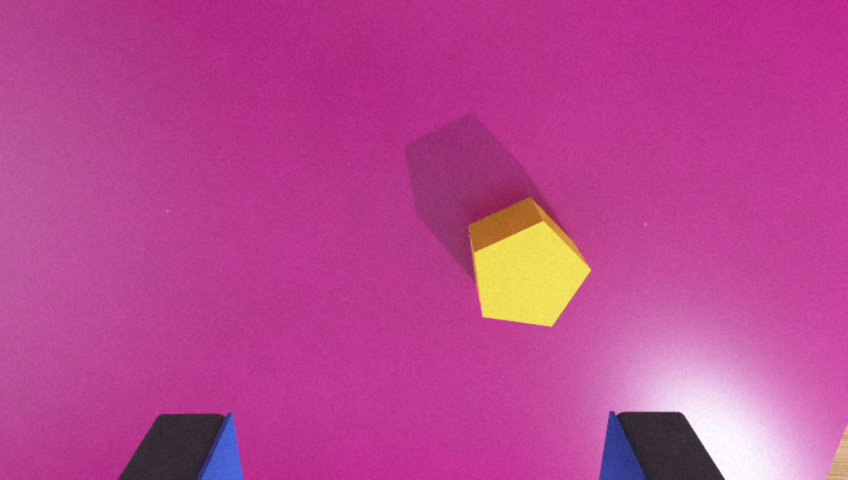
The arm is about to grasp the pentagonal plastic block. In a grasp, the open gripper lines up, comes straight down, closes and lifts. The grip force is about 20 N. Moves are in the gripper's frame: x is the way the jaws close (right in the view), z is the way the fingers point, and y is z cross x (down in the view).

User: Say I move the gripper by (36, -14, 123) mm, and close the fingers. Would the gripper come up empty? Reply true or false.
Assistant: true
